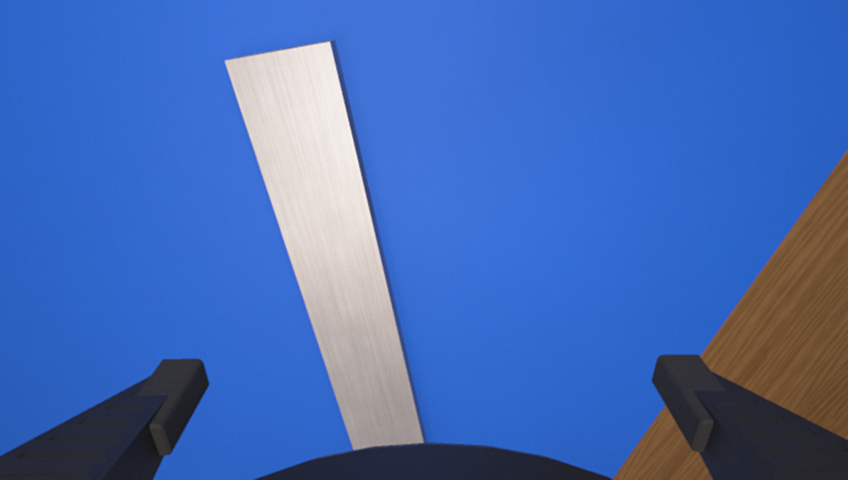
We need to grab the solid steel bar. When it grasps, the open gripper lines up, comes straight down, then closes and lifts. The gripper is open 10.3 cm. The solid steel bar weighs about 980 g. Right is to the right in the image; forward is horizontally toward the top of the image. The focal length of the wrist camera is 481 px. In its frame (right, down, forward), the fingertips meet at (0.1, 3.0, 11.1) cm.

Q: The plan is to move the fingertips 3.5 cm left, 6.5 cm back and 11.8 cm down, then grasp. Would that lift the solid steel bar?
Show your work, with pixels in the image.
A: Open fingertips: (257, 309) and (459, 307)
Their height above the table: 0.5 cm
Way in: clear.
The fingers overlap it by 0.7 cm from their tips.
Width at the pads: 4.2 cm
Once gripped, the pads press on it about 10° from head-on.
Weight: about 980 g
Center of mass: (353, 311), 0.2 cm horizontally from the middle of where it's gripped
The pads can hold that.
Answer: Yes.

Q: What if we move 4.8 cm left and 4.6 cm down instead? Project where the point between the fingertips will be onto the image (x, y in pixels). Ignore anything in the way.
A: (277, 269)

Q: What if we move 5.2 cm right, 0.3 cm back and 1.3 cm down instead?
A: (631, 345)

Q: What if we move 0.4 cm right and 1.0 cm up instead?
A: (447, 401)

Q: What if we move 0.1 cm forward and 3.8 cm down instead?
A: (428, 279)

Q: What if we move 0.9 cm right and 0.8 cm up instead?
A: (470, 396)

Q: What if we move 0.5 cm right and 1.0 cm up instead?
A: (455, 400)

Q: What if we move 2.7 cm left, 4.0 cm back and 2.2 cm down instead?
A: (340, 421)
